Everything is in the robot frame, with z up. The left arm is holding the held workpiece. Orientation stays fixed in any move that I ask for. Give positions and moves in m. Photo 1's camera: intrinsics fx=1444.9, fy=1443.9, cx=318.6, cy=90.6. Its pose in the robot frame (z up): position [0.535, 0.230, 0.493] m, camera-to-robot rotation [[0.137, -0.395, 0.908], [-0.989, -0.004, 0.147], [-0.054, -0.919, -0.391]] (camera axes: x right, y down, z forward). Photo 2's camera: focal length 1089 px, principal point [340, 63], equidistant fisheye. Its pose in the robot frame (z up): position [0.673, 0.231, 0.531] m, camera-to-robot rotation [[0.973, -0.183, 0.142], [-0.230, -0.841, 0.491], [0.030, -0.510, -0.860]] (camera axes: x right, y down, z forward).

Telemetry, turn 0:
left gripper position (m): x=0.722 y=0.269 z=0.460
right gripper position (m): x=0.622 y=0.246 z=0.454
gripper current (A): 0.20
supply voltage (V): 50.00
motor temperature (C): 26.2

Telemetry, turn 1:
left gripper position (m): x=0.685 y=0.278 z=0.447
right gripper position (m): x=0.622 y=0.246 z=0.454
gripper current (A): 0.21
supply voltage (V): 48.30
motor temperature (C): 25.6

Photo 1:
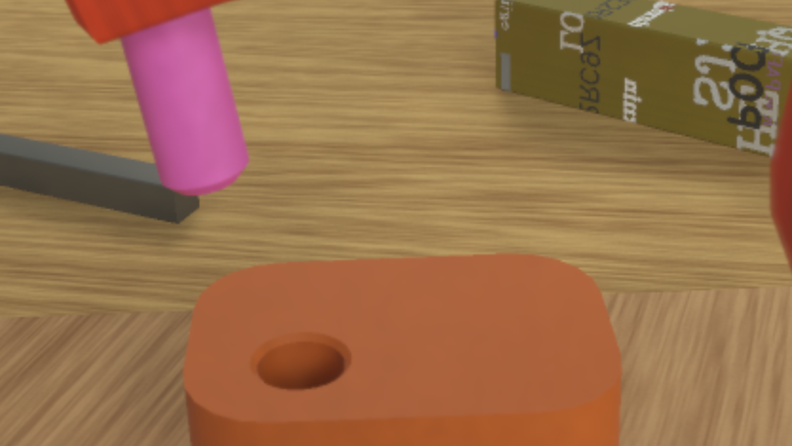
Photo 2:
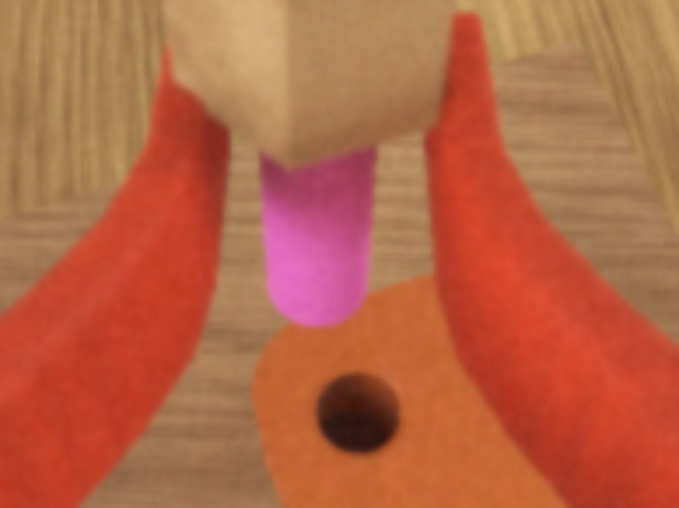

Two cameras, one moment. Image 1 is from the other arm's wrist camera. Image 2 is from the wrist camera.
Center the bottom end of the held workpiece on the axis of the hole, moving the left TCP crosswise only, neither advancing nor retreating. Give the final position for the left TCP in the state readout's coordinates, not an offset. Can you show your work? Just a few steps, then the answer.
Now at x=0.685 y=0.278 z=0.447
Move by x=0.004 y=-0.009 z=0.000
x: 0.685 + 0.004 = 0.689
y: 0.278 - 0.009 = 0.269
z: 0.447 + 0.000 = 0.447
Answer: x=0.689 y=0.269 z=0.447
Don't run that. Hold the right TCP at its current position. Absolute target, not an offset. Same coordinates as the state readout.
x=0.622 y=0.246 z=0.454
